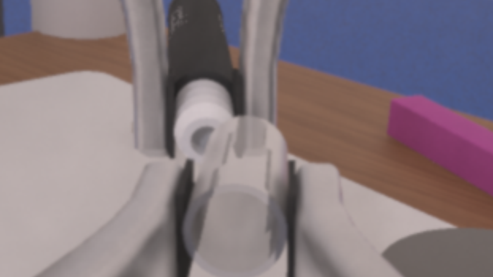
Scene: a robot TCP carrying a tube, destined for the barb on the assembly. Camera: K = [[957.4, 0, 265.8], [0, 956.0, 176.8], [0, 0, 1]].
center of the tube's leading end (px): [246, 155]
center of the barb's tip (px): [206, 141]
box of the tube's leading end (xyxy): [205, 115, 287, 193]
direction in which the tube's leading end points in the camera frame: [0.02, -0.32, 0.95]
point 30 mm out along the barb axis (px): [212, 201]
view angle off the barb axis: 19.2 degrees
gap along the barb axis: 11.2 mm
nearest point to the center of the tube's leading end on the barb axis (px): [208, 161]
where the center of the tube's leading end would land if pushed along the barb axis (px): [242, 135]
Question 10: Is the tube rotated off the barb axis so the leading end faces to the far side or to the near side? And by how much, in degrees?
far side, 3.5 degrees
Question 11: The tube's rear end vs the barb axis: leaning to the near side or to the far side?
near side
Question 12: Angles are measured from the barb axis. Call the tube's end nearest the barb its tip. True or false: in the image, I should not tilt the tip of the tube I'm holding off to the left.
False
